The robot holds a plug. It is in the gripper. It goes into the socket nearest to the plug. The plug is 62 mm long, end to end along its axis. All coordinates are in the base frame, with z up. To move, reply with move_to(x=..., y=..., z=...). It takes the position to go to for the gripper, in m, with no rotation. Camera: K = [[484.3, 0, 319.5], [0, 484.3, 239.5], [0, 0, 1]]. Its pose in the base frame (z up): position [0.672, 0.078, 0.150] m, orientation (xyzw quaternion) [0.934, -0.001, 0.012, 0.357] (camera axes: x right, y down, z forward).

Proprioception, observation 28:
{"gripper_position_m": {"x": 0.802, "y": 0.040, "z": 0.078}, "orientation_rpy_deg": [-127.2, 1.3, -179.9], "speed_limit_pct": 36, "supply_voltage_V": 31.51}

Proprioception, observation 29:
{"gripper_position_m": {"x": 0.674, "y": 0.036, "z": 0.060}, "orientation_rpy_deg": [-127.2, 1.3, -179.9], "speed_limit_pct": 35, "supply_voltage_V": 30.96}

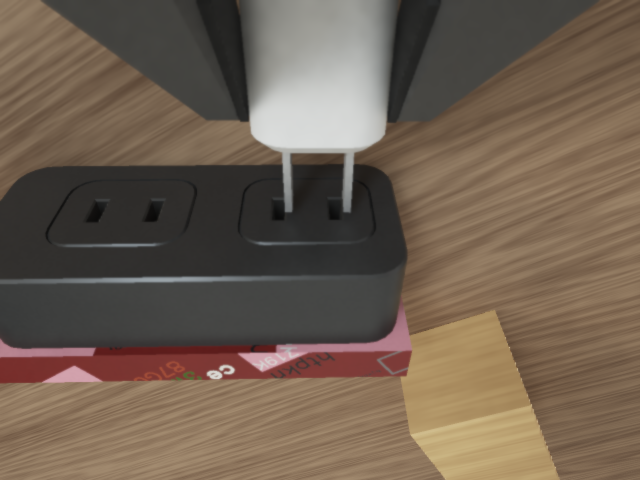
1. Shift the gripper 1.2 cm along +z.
move_to(x=0.674, y=0.036, z=0.072)
